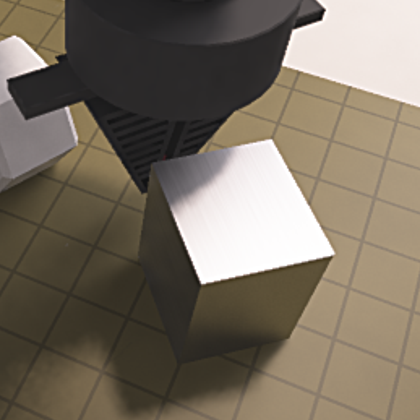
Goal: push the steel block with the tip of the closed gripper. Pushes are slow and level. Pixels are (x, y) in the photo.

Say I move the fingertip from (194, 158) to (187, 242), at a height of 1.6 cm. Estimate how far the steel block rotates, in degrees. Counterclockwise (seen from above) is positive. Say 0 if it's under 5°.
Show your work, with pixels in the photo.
In the photo, it goes mostly down.
The center of mass is at (223, 254). Projected to the push's height, it's at (217, 275).
The push's line passes left of the center of mass.
Pushing down, left of the center of mass, turns it counterclockwise.
Answer: 11
